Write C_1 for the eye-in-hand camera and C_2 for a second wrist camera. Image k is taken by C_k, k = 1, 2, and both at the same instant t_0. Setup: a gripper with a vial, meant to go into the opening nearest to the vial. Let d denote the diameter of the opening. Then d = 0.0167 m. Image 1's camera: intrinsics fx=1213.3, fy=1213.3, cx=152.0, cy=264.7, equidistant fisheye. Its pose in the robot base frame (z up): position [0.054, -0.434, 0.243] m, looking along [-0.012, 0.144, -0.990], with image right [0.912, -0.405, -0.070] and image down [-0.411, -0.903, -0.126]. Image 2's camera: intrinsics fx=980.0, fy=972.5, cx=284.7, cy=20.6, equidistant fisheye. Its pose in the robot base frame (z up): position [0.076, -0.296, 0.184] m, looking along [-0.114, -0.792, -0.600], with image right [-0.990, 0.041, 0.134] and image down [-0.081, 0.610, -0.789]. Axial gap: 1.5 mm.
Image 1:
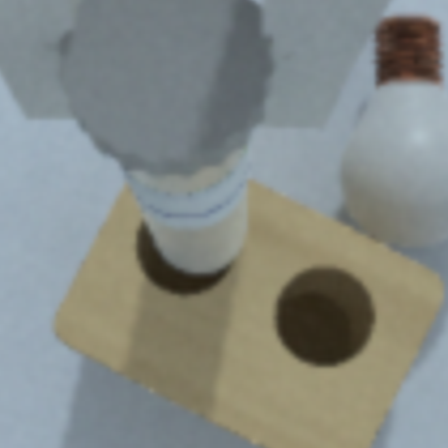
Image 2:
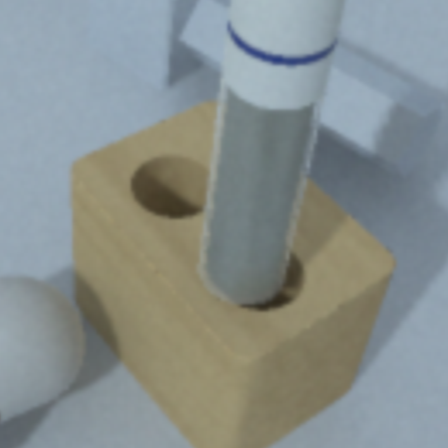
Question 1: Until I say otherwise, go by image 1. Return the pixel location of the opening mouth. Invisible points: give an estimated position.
(185, 245)

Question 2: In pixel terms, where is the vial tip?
(200, 227)

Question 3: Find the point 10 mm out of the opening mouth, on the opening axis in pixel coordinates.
(182, 236)

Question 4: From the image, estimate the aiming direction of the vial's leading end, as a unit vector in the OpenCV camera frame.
[0.07, 0.13, 0.99]

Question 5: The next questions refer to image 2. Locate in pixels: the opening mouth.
(259, 273)

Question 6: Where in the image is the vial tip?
(241, 273)

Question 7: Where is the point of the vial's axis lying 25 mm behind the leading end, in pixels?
(257, 179)

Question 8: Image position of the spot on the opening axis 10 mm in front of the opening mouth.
(265, 238)

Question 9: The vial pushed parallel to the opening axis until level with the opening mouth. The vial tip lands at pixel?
(240, 278)

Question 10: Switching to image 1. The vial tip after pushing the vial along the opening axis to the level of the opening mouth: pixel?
(200, 229)

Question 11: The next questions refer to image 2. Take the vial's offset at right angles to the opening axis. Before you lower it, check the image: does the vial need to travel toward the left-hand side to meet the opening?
No

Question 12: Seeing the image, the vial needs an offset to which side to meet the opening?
The right

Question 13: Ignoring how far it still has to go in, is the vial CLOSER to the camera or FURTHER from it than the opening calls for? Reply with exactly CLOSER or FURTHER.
CLOSER

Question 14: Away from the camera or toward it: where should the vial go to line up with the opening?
Away from it
